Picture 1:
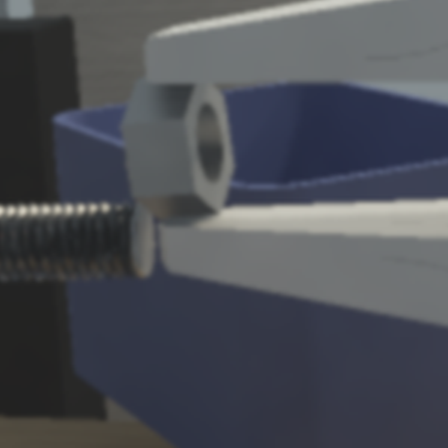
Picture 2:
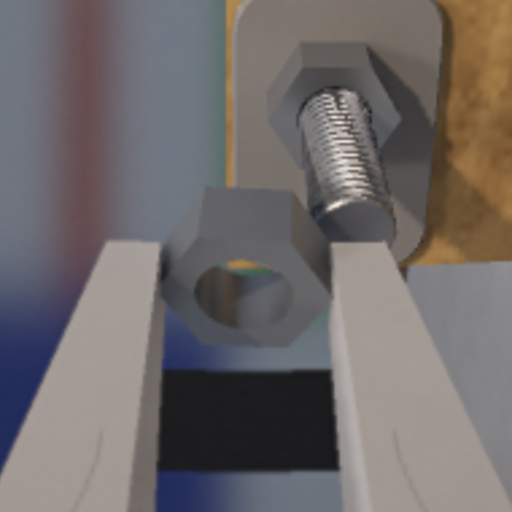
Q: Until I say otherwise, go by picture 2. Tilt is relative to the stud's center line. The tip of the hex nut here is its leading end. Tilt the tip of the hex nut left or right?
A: Left
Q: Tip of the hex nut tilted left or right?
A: Right
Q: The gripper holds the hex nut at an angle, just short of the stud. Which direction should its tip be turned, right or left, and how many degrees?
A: Left, 4 degrees
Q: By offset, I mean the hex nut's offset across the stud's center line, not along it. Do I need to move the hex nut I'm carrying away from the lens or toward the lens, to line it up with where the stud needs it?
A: I need to move it away from the lens.
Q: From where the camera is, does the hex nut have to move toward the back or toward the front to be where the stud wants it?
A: back
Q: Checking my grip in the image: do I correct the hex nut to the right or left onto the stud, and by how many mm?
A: Right, 14 mm
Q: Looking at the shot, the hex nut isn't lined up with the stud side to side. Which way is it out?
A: Left
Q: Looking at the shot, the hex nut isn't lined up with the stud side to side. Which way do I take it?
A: Right
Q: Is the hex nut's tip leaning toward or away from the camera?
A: It's leaning toward the camera.
